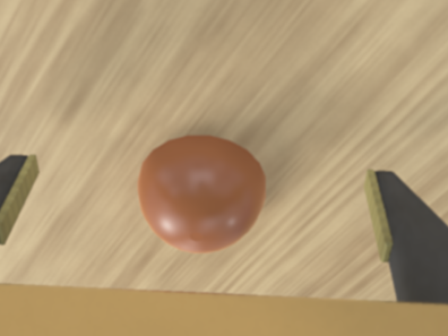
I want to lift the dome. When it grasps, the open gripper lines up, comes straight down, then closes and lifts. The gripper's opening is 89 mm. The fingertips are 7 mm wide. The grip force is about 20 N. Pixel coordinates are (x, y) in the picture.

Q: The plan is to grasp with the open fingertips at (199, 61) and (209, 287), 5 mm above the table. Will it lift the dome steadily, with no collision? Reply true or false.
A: true
